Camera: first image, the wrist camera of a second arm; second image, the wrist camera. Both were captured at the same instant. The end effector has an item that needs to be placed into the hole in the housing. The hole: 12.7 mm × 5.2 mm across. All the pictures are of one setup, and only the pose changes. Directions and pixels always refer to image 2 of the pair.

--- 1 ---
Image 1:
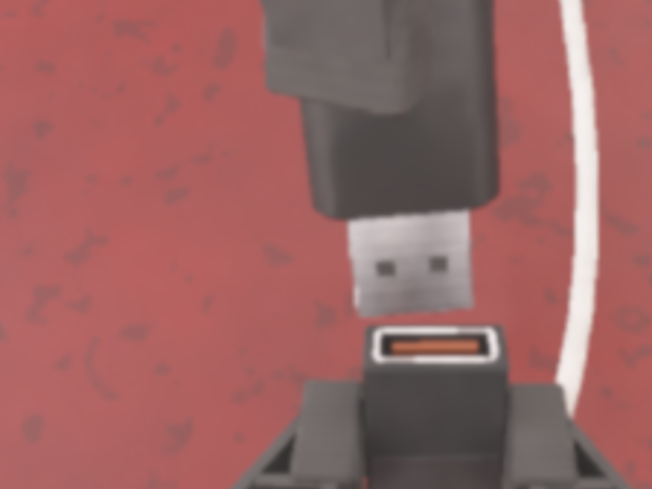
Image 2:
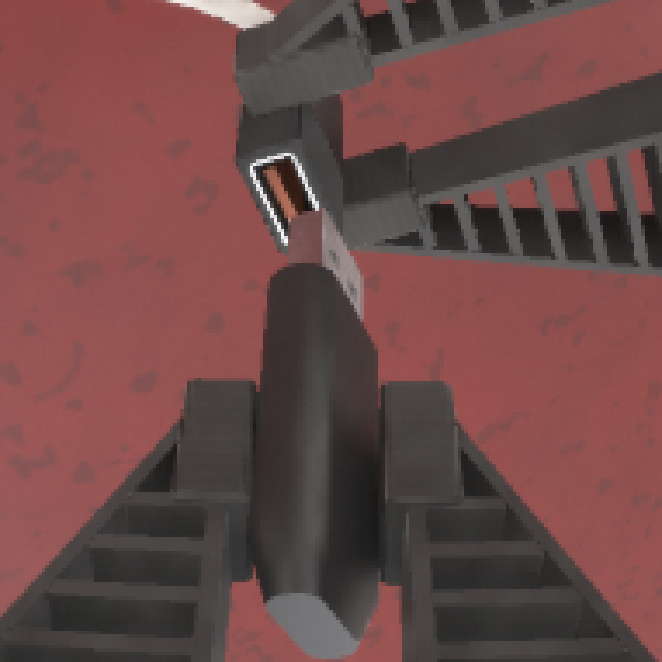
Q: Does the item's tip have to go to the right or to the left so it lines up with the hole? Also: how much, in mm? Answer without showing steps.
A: left, 5 mm

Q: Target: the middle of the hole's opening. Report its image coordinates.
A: (289, 200)

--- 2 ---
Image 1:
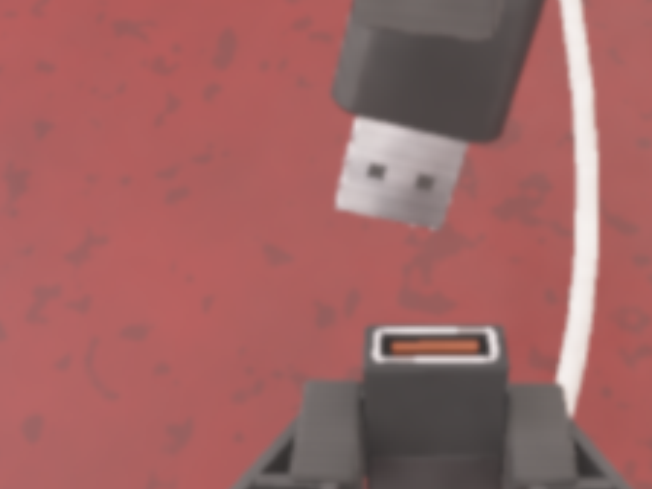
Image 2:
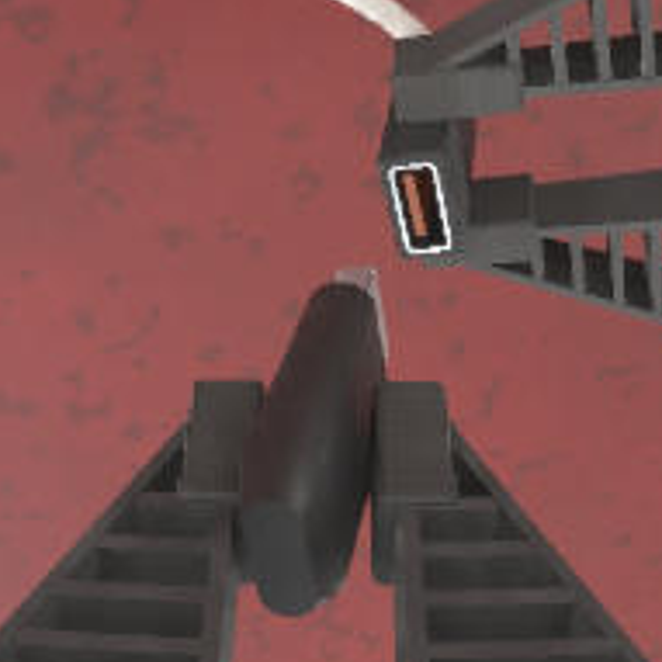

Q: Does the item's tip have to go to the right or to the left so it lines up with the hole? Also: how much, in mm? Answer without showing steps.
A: right, 5 mm

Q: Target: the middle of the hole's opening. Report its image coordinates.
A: (420, 209)

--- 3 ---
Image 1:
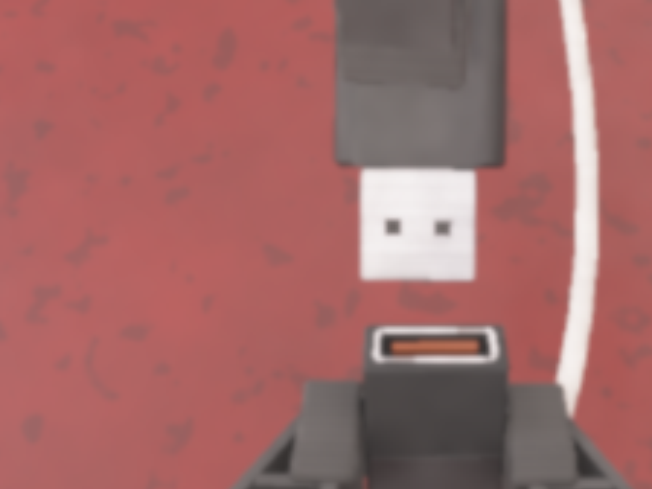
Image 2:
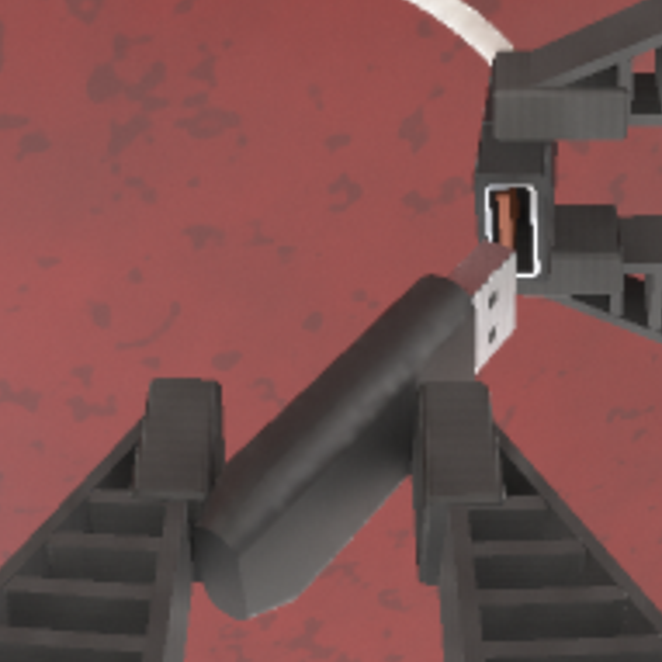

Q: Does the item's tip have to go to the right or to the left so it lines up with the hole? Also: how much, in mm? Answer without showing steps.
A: right, 1 mm

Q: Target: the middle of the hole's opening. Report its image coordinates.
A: (512, 231)

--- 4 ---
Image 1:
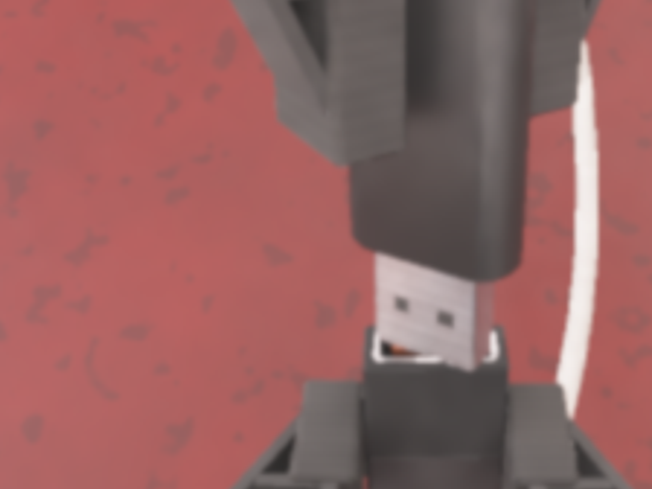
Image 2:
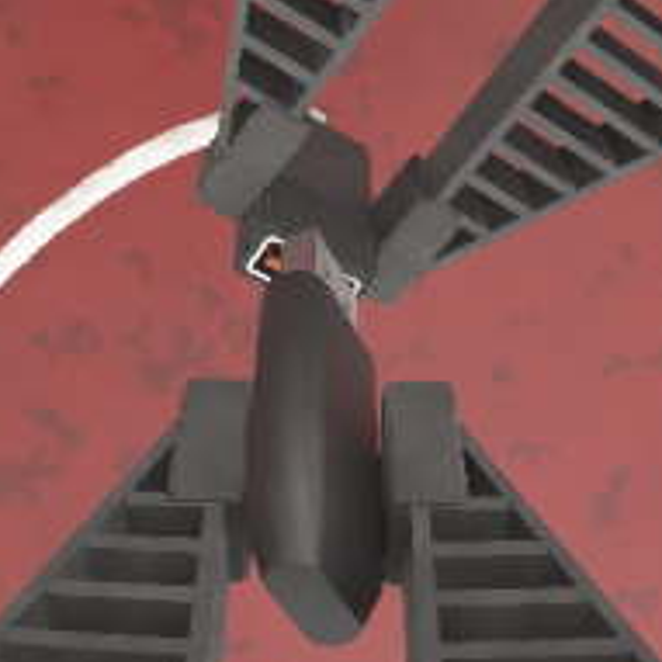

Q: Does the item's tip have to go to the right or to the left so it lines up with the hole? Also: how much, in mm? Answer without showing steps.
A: left, 2 mm

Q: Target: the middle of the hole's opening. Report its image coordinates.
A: (304, 275)
